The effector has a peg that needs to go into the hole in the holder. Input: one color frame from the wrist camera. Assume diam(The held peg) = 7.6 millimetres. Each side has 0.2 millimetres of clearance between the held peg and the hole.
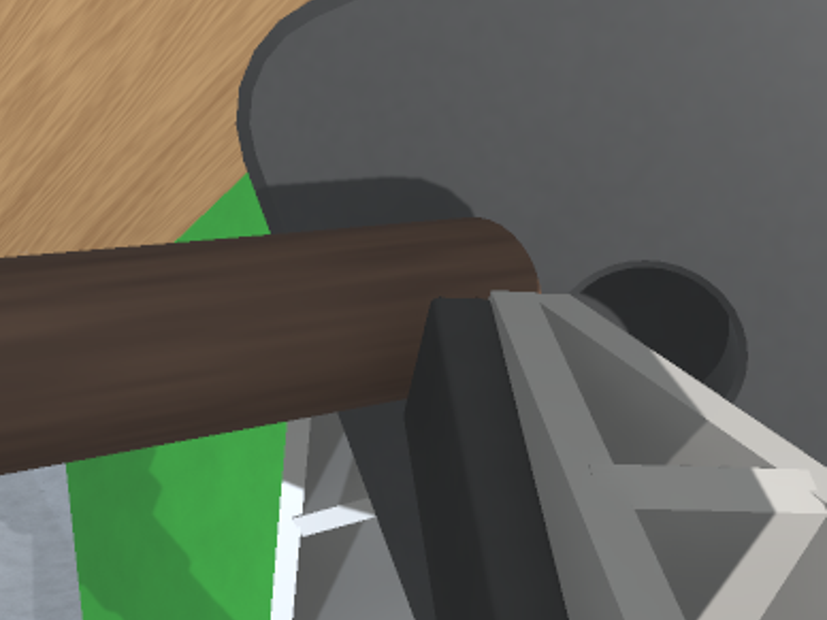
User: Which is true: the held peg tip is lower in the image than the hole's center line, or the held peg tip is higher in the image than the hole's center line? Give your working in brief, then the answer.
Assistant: Tip at [492, 297], hole at [644, 353]
Gap along the axis ≈ 2.0 mm
Pushed straight in, it lands at [497, 291]
Its miss has a component of 52.8 px up in the image
Scale that way ≈ 21.05 px/mm
Offset = 52.8 / 21.05 = 2.5 mm
Final answer: higher
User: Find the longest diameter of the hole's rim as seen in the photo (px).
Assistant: 184
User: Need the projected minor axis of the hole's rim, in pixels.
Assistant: 168
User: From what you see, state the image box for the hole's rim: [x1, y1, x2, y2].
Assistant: [555, 268, 738, 437]
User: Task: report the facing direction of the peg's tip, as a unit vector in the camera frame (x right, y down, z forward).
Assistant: [0.84, -0.07, 0.54]
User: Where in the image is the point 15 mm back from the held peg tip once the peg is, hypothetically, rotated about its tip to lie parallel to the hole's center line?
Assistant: [442, 360]
